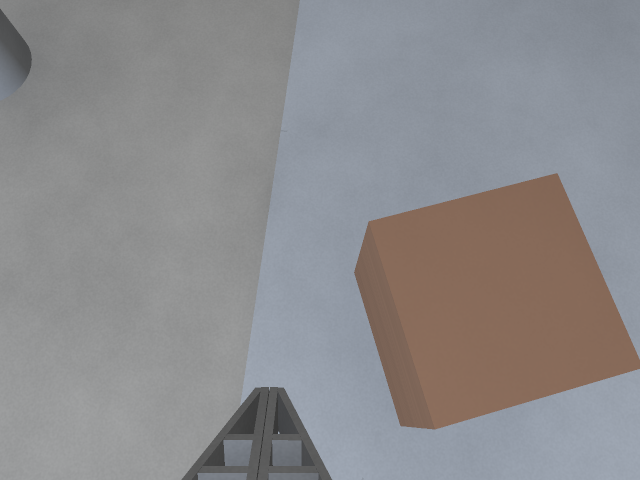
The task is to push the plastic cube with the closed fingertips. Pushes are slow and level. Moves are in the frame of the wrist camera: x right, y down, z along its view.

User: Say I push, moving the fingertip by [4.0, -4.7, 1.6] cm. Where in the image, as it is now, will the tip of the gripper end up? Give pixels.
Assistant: [429, 210]

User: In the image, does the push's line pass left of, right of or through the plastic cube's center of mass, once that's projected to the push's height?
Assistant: Left of it

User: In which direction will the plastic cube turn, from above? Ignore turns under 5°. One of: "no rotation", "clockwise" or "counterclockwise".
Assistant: clockwise
